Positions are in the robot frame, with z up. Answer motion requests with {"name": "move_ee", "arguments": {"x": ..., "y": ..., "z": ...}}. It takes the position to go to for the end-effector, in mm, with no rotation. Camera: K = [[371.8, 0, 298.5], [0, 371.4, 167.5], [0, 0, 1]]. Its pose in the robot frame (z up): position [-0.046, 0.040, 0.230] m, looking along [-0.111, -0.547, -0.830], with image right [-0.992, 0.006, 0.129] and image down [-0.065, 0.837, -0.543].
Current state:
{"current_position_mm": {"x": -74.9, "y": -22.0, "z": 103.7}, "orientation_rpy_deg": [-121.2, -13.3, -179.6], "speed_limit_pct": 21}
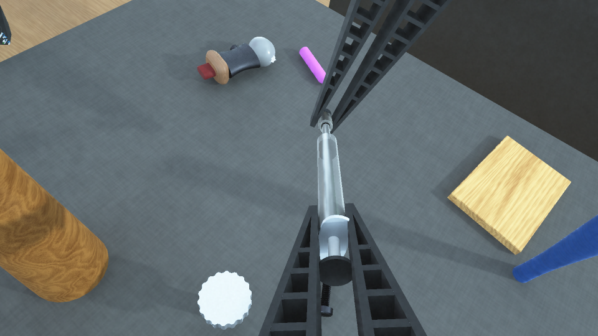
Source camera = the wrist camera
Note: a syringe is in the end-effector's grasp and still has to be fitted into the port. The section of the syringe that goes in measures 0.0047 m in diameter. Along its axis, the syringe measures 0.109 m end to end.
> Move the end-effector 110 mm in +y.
{"name": "move_ee", "arguments": {"x": -74.9, "y": 88.0, "z": 103.7}}
